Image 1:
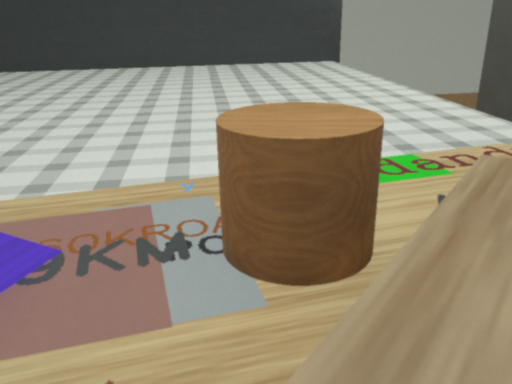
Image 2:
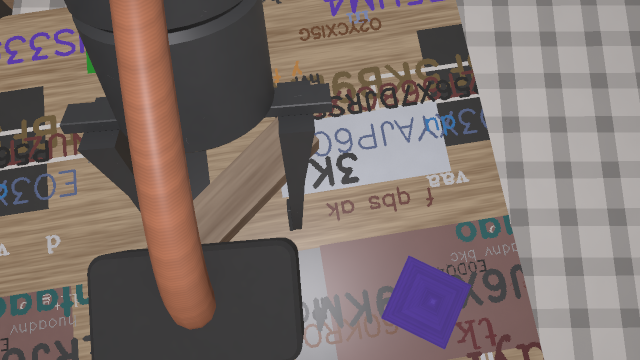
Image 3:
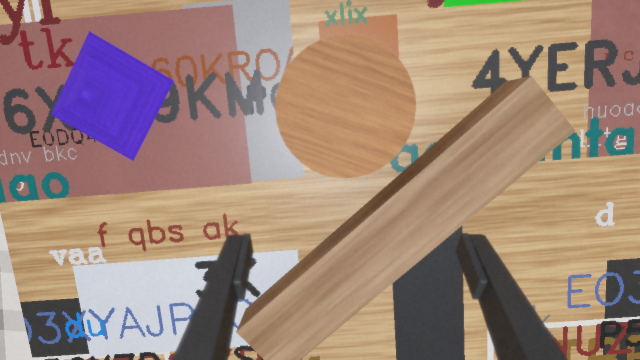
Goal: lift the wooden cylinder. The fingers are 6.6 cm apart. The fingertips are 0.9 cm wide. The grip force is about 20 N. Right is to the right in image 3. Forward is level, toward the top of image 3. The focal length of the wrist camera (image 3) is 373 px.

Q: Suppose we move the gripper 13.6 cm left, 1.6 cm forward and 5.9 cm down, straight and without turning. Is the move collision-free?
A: Yes.

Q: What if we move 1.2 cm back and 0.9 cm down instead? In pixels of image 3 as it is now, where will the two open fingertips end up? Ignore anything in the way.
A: [257, 266] and [447, 266]

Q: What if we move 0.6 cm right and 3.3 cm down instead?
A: [282, 215] and [443, 215]

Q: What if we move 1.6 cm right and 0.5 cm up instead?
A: [301, 246] and [516, 246]

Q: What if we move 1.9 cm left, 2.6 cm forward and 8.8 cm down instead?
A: [247, 144] and [368, 143]

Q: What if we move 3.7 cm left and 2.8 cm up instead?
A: [80, 278] and [347, 278]

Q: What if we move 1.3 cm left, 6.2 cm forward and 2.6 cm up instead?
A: [166, 17] and [460, 15]
